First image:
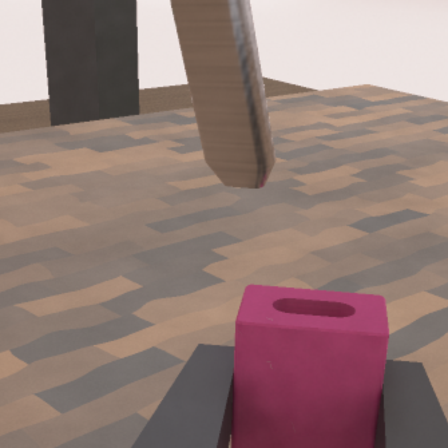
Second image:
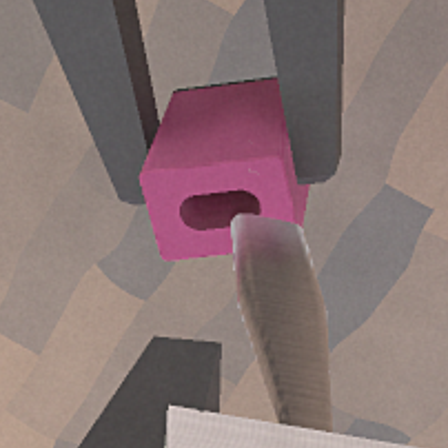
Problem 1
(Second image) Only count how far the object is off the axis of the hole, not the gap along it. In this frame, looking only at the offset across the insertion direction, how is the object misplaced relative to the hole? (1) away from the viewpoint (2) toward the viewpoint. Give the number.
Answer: 2
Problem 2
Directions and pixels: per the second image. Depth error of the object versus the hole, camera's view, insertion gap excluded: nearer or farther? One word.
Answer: nearer
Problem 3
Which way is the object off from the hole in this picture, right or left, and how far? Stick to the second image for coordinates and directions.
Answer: Right, 8.2 mm
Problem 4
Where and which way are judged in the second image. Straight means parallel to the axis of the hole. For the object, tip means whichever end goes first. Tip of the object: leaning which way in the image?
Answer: Left
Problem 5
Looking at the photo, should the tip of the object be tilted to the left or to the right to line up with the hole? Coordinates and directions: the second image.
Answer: To the right.
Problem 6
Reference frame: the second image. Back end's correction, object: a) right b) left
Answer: b
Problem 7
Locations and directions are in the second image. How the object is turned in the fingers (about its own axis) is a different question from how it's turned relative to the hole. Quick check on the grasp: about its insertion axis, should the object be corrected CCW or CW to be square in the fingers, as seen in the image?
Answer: CCW
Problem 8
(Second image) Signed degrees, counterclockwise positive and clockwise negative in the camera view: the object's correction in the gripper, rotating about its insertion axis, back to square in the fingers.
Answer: 8°
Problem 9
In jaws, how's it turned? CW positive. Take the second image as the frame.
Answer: +8°
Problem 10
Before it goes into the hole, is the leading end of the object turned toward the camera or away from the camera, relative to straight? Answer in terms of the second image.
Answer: away
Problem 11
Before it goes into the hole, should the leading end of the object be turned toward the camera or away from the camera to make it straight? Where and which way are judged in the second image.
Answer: toward
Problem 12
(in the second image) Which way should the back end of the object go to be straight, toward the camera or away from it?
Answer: Away from the camera, by 15°.
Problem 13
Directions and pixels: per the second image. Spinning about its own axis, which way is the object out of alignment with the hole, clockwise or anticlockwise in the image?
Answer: It's out clockwise.
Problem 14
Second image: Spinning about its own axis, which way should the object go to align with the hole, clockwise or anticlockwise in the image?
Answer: It should go anticlockwise.
